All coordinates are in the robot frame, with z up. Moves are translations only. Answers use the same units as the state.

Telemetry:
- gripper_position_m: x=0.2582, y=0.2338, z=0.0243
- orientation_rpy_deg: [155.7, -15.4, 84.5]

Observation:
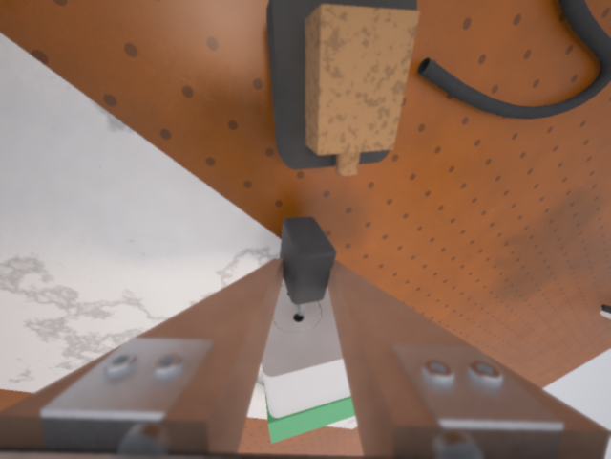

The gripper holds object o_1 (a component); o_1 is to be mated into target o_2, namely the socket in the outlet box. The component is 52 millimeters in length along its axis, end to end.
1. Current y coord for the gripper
0.2338 m

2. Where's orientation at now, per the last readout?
[155.7, -15.4, 84.5]
